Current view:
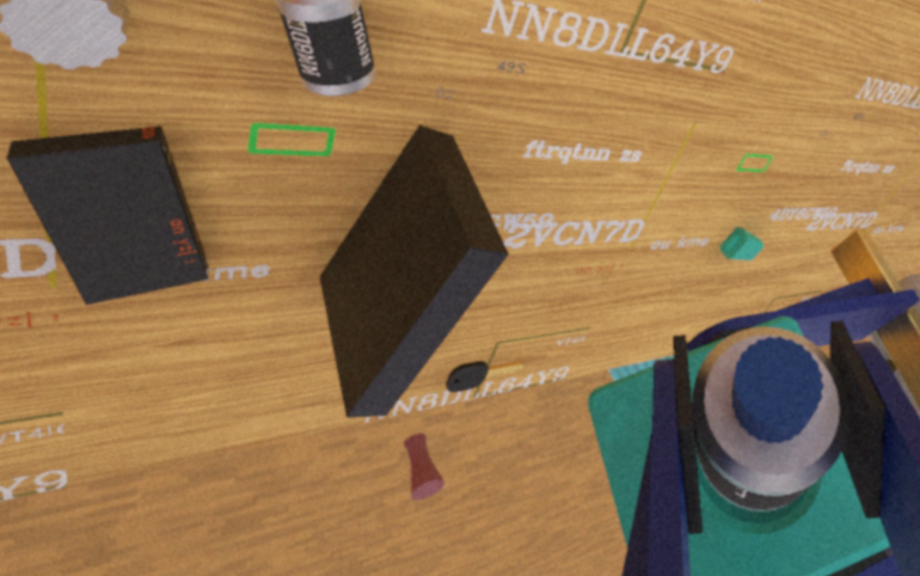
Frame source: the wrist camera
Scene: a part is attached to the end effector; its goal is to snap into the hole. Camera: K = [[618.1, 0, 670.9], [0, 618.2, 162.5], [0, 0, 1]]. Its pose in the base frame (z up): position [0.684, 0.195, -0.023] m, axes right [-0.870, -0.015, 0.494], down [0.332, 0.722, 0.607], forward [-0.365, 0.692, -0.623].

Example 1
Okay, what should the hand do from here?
It's lined up and straight, so guide it straight in.
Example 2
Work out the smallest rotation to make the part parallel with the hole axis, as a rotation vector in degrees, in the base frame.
[0, 0, 0]
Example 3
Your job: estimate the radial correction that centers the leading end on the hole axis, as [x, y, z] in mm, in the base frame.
[0.0, 0.1, 0.4]
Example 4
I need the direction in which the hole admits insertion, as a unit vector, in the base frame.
[-0.17, 0.97, -0.16]
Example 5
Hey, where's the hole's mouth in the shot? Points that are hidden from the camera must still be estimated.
(753, 454)
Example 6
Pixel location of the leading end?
(756, 443)
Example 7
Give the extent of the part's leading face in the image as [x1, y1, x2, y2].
[706, 391, 806, 500]
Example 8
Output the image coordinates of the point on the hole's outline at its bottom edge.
(758, 522)
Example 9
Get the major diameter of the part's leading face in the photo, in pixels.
110 px
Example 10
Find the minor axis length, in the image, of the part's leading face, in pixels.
99 px
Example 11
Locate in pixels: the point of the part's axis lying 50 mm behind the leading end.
(778, 380)
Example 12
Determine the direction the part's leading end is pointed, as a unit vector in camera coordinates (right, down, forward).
[0.05, 0.55, 0.83]
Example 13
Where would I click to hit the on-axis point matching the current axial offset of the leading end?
(757, 445)
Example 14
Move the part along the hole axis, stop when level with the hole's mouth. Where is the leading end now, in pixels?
(752, 452)
